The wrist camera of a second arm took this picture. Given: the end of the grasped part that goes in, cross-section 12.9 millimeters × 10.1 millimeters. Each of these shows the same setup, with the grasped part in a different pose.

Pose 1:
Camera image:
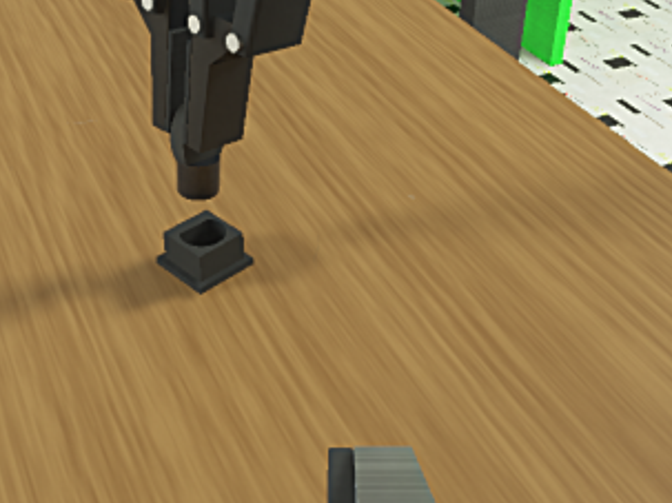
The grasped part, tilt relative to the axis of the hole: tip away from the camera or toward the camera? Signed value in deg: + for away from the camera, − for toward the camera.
-5.4

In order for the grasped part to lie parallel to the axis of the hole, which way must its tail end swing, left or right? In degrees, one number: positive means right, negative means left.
-3.4

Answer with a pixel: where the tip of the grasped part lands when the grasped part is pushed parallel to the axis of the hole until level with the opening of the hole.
(199, 213)

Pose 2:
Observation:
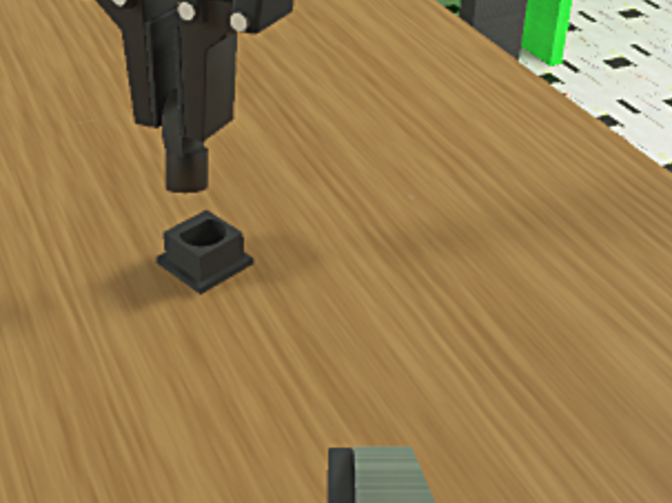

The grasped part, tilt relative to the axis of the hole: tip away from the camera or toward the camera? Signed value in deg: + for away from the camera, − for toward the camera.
-19.3

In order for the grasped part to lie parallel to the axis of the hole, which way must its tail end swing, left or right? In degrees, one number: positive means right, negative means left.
-3.7

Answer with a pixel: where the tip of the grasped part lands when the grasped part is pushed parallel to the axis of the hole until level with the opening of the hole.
(189, 232)

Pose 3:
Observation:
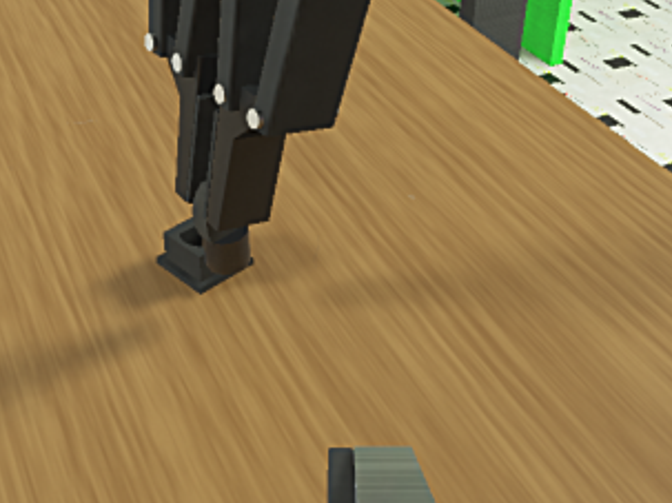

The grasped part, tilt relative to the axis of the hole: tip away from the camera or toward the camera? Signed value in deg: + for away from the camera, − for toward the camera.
3.4

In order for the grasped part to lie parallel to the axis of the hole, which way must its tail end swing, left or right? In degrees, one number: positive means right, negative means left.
2.5

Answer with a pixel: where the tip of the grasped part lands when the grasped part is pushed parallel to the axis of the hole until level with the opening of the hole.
(228, 268)

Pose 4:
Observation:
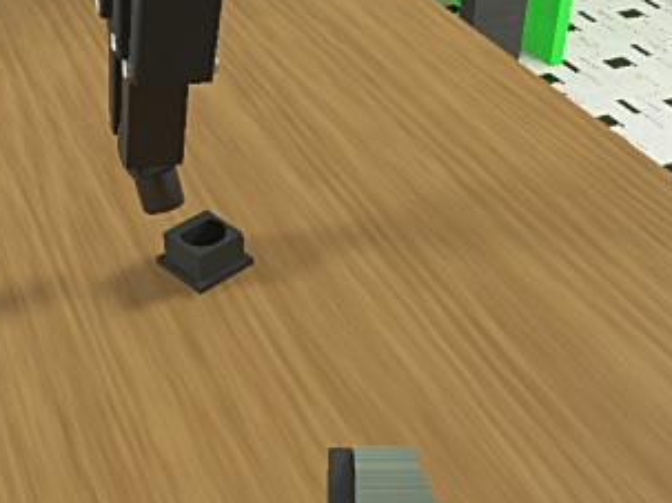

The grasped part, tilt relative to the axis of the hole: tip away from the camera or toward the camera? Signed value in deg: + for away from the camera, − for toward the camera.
-15.2

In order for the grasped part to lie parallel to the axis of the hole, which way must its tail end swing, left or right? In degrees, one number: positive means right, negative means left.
10.1

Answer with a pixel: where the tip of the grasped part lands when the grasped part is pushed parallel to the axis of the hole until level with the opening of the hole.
(166, 224)

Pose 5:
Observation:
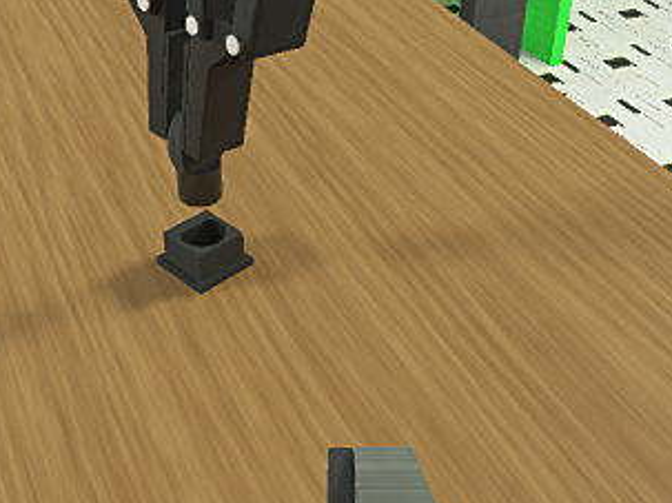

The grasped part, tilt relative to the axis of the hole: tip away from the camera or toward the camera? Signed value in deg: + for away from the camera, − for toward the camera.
0.0

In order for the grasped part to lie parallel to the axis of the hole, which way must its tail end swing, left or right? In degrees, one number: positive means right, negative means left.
0.0

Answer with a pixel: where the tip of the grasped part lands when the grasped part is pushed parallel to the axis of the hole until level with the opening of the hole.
(203, 232)
